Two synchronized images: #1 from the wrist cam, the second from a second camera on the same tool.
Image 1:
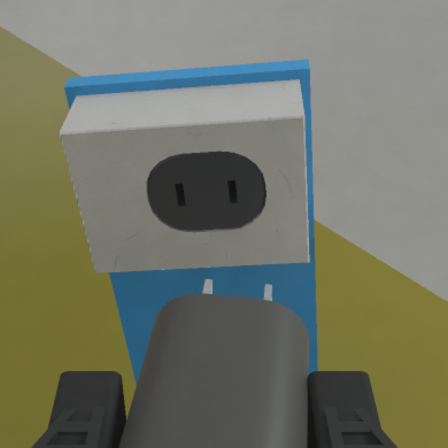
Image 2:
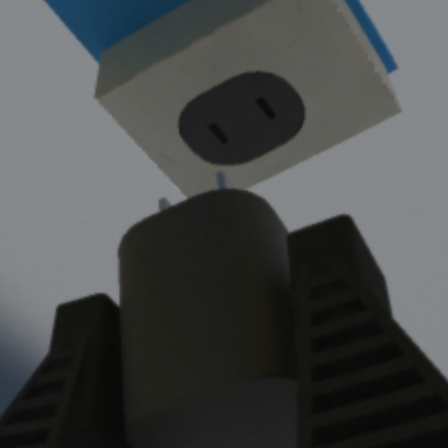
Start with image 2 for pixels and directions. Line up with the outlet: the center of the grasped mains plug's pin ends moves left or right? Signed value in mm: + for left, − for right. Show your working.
Tip at [197, 194], outlet at [241, 121]
Gap along the axis ≈ 26.6 mm
Pushed straight in, it lands at [195, 112]
Its miss has a component of 45.9 px left
Scale that way ≈ 4.43 px/mm
Offset = 45.9 / 4.43 = 10.4 mm
=> -10.4

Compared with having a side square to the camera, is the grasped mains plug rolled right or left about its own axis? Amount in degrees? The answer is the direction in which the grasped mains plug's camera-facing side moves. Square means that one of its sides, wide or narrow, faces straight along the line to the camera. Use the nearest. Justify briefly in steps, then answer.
Across its tip, its midline runs from [165, 208] to [229, 179]
Square to the camera, that would run from [161, 199] to [233, 188]
So it's rolled about 21° left
=> 21 degrees left

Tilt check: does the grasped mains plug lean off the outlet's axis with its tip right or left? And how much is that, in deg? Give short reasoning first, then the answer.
Tip at [197, 194]
50 mm back along its center line: [231, 409]
If it were straight, that would be at [203, 416]
The difference has a component of 28.0 px right
At about 6.63 px/mm, that's 28.0 / 6.63 = 4.2 mm
Its tail end leans asin(4.2 / 50) = 5° that way, so its tip points left
=> 5 degrees left

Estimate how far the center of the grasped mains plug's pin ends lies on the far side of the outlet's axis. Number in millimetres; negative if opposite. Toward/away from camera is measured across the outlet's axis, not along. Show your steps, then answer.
Image 2: tip at [197, 194], outlet at [241, 121]
Image 1: tip at [238, 291], outlet at [206, 193]
Let g be the gap along the axis, d the offset away from image 2's camera, and s the offset to the right in image 2
s ≈ -10.4 mm
In image 2 it looks 13.5 mm out along the axis: 0.62 g + 0.78 d + 0.04 s = 13.5
In image 1 it looks 20.4 mm out along the axis: 0.57 g - 0.78 d - 0.27 s = 20.4
Solving: g = 26.5 mm, d = -3.2 mm
=> -3.2

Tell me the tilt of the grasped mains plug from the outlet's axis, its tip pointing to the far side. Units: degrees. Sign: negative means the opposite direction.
2

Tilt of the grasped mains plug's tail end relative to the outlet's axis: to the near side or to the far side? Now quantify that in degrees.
2 degrees to the near side
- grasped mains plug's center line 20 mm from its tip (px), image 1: [228, 363]
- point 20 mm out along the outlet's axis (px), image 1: [201, 245]
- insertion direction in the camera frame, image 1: [0.04, -0.55, 0.84]
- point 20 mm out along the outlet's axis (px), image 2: [248, 180]
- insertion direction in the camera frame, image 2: [-0.04, -0.54, 0.84]
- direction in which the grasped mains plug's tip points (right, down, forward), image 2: [-0.12, -0.51, 0.85]
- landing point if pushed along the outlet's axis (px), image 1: [239, 217]

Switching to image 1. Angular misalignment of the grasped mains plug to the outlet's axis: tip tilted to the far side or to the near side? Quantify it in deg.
0 degrees

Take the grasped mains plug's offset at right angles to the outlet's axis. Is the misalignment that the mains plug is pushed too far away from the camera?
Yes

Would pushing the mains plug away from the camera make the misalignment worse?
Yes
